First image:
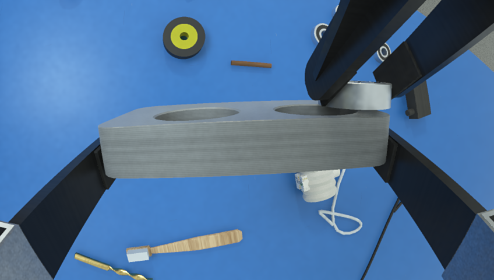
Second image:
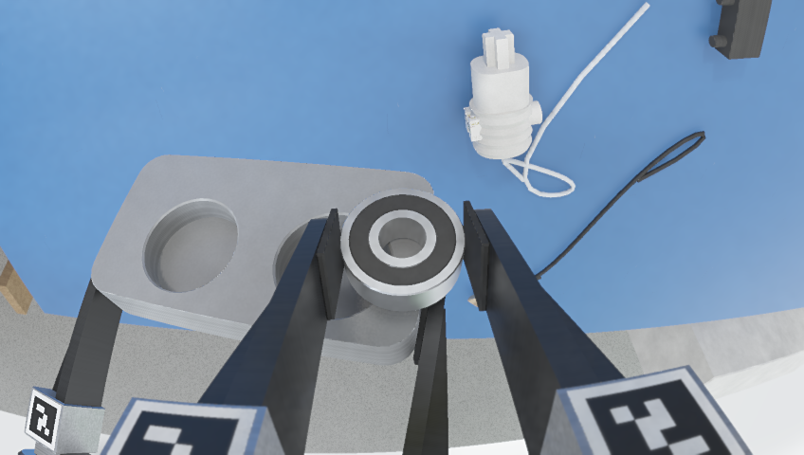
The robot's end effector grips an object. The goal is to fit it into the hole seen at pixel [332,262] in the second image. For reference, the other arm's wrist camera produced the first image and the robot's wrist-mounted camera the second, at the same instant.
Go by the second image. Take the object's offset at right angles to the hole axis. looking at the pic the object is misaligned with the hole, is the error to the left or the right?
to the right

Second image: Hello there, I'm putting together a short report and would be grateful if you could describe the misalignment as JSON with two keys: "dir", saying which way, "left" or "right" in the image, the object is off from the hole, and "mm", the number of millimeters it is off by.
{"dir": "right", "mm": 17.4}
